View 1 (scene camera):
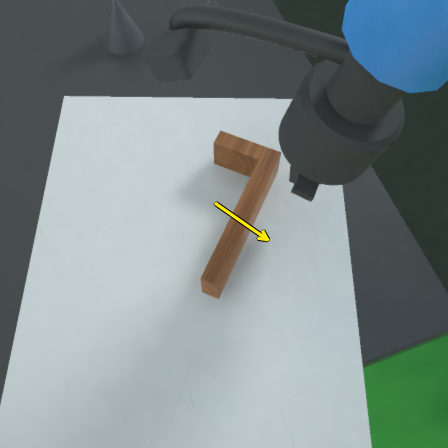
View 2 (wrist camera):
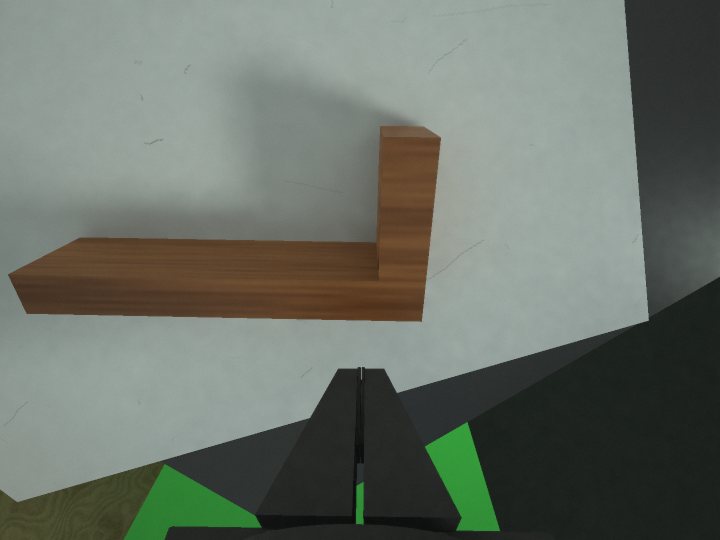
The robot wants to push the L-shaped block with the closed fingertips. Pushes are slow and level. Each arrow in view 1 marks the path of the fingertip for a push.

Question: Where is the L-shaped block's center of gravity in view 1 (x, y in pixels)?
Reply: (241, 203)
